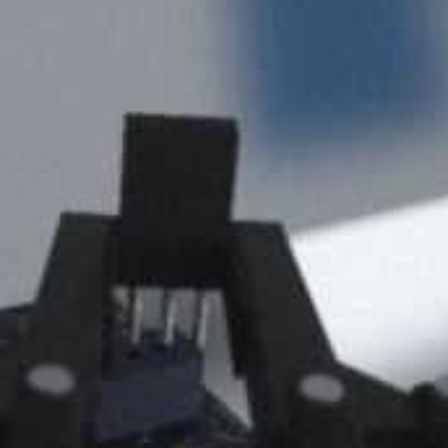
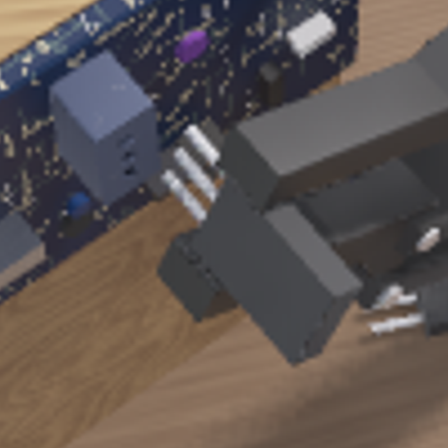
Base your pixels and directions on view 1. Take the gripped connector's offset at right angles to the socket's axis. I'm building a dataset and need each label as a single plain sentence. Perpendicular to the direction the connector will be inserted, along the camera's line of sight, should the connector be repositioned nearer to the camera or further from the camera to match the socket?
It should be repositioned further from the camera.
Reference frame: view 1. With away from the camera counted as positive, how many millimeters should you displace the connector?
4 mm
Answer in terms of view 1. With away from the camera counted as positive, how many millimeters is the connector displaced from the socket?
-4 mm
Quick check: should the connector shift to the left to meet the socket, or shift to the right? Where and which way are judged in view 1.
It should shift to the left.
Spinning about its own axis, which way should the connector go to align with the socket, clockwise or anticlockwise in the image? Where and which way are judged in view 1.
It should go anticlockwise.
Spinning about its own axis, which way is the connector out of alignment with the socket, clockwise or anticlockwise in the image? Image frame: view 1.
It's out clockwise.
